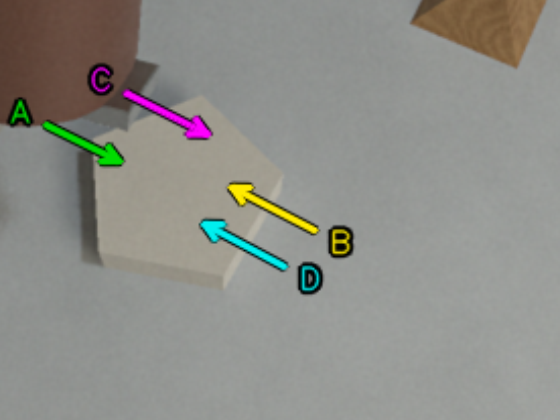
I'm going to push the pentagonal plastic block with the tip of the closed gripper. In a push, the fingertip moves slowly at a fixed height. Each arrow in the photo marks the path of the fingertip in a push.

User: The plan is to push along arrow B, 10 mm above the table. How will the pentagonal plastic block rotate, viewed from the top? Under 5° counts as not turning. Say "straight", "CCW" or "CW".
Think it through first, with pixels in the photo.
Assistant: The push goes from [314, 230] to [232, 187].
In the photo, it goes mostly left.
The center of mass is at [181, 193].
The push's line passes above the center of mass.
Pushing left, above the center of mass, turns it counterclockwise.
Answer: CCW
